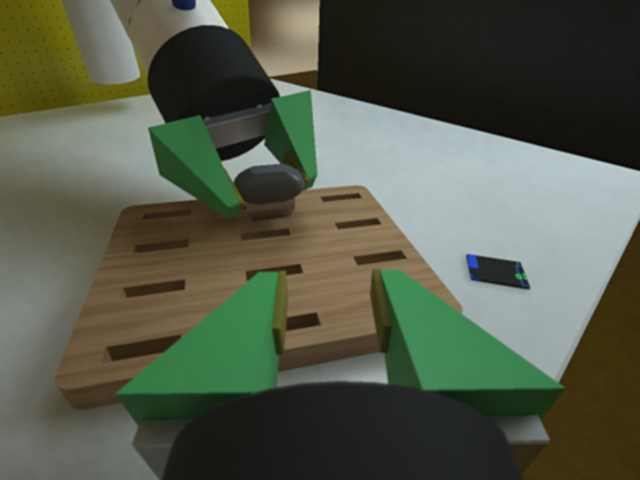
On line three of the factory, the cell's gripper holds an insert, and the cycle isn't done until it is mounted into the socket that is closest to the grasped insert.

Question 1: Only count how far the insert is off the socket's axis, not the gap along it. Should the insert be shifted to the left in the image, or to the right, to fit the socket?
It should be shifted to the left.

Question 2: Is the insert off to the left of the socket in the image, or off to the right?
It's off to the right.

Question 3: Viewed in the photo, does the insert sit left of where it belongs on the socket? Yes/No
No

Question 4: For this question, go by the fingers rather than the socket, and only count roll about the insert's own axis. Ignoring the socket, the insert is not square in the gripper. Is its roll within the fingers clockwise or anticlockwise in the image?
Clockwise

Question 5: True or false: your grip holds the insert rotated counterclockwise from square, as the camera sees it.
False

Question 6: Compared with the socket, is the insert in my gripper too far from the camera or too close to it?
It's too far from the camera.

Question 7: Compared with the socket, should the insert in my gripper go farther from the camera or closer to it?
It should go closer to the camera.

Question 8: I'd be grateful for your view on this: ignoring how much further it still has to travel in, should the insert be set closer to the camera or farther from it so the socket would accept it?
closer

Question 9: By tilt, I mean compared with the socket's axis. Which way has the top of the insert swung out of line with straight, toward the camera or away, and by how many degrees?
Toward the camera, 7°

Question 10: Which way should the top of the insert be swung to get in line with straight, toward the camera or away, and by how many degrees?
Away from the camera, 7°

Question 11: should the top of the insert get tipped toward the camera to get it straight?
no
